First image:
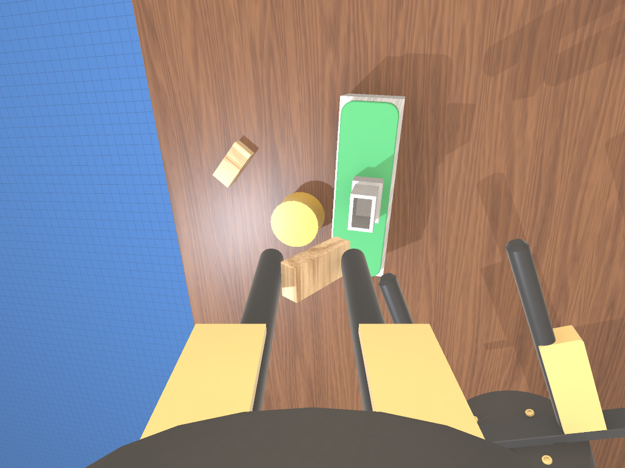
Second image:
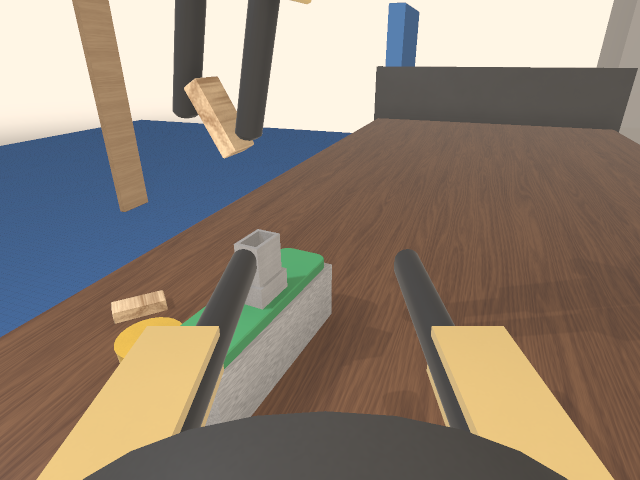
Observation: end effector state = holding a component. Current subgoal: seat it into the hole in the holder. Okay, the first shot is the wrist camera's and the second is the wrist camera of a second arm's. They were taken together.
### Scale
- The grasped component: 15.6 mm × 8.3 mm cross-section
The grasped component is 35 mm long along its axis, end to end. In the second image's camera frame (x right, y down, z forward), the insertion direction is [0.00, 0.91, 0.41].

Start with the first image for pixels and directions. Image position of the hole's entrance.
(361,213)
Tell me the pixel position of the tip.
(343,254)
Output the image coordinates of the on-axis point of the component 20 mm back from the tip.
(313,269)
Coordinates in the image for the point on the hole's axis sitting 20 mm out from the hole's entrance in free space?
(357,225)
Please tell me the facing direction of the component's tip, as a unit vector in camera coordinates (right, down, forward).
[0.68, -0.29, 0.68]
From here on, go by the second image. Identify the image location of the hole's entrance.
(257,238)
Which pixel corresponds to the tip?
(239,151)
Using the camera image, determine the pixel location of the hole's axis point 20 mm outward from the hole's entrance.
(254,202)
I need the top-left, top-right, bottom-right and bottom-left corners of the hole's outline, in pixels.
(239,243), (258,230), (274,234), (255,247)
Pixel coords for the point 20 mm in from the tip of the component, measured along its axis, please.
(217,112)
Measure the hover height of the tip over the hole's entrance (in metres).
0.0464
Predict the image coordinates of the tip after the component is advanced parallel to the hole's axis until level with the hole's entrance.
(247,240)
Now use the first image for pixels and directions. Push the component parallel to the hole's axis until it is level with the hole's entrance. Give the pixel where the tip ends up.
(355,220)
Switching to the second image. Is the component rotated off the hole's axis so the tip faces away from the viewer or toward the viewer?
toward
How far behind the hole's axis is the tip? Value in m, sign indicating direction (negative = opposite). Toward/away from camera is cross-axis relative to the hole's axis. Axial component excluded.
-0.0016
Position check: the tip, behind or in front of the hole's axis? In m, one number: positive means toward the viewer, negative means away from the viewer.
+0.0016
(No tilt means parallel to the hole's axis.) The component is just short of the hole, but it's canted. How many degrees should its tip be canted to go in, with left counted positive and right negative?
+25°
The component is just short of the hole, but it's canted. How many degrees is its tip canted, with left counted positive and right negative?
-25°
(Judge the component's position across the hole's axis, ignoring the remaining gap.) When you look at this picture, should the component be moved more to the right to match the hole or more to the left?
right
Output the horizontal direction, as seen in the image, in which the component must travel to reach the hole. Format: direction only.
right
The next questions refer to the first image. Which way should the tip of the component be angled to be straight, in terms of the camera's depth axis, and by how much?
Away from the camera, 10°
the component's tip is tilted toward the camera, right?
yes
